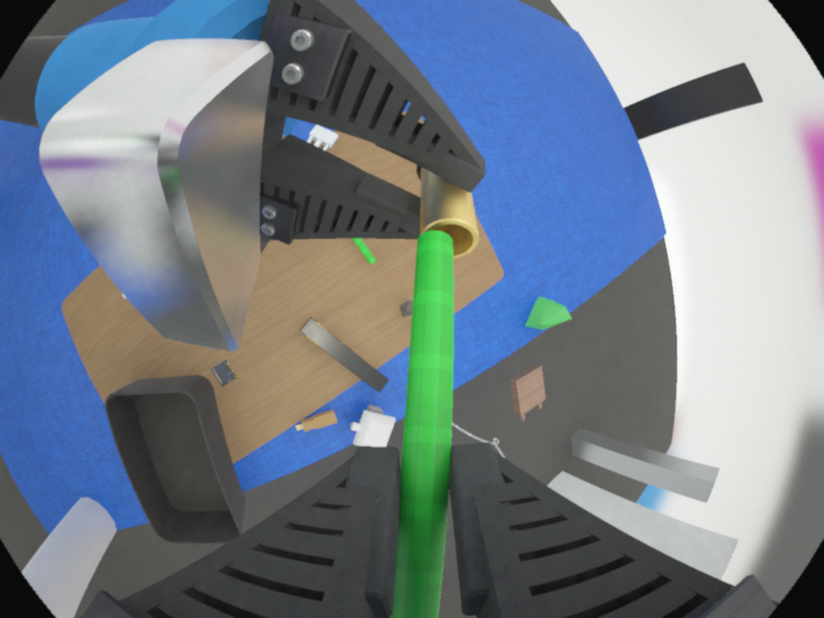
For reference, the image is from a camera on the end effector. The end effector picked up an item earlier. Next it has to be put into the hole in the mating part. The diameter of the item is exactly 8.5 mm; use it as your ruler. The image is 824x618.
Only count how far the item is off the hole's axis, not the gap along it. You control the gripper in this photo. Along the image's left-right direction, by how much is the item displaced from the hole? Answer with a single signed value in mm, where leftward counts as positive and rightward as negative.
+4 mm

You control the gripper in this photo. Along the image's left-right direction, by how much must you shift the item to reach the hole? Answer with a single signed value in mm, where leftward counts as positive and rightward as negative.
-4 mm

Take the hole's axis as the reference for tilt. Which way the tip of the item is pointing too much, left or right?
It points too much to the right.

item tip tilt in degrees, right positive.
2

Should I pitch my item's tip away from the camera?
Yes.

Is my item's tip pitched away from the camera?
No.

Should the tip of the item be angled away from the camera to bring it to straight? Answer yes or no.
yes

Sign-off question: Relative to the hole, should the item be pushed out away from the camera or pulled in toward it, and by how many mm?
Out away from the camera, 2 mm
